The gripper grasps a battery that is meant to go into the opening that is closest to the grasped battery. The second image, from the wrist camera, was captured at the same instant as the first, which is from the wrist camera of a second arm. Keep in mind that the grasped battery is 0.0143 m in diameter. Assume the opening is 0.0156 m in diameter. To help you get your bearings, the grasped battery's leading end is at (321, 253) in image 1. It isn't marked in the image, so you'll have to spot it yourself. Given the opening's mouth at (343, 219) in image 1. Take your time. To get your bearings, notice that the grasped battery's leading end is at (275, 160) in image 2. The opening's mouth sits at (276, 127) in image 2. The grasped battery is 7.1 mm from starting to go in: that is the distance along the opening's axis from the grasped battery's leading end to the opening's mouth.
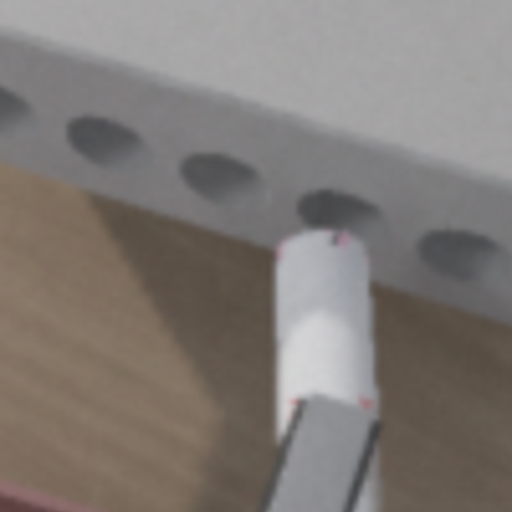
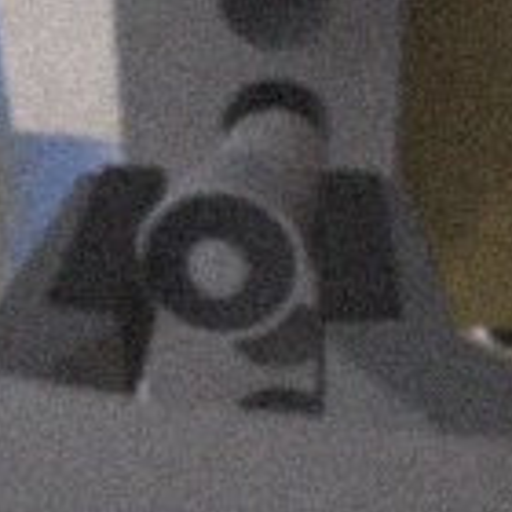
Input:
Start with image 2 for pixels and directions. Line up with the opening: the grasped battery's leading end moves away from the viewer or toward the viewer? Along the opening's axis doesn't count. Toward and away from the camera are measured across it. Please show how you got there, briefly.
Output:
Image 2: tip at (275, 160), opening at (276, 127)
Image 1: tip at (321, 253), opening at (343, 219)
Let g be the gap along the axis, d the offset away from image 2's camera, and s the offset to the right in image 2
s ≈ 0.1 mm
In image 2 it looks 4.6 mm out along the axis: 0.46 g + 0.89 d = 4.6
In image 1 it looks 6.2 mm out along the axis: 0.86 g - 0.02 d + 0.5 s = 6.2
Solving: g = 7.2 mm, d = 1.5 mm
So: Toward

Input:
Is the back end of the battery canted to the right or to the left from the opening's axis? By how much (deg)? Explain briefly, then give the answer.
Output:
Tip at (275, 160)
50 mm back along its center line: (219, 265)
If it were straight, that would be at (257, 417)
The difference has a component of 46.8 px to the left
At about 11.9 px/mm, that's 46.8 / 11.9 = 3.9 mm
Its back end leans asin(3.9 / 50) = 4° that way, so its tip points to the right
So: Left, 4 deg

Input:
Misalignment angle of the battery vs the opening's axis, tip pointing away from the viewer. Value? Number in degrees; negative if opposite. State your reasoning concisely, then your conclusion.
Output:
Tip at (275, 160)
50 mm back along its center line: (219, 265)
If it were straight, that would be at (257, 417)
The difference has a component of 129.0 px toward the viewer
At about 8.19 px/mm, that's 129.0 / 8.19 = 15.8 mm
Its back end leans asin(15.8 / 50) = 18° that way, so its tip points away from the viewer
So: 18
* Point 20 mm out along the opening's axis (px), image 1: (306, 325)
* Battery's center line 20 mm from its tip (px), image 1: (325, 366)
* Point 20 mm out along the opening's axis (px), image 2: (271, 199)
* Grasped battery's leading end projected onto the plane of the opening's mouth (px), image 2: (276, 136)
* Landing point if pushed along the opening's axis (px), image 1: (334, 216)
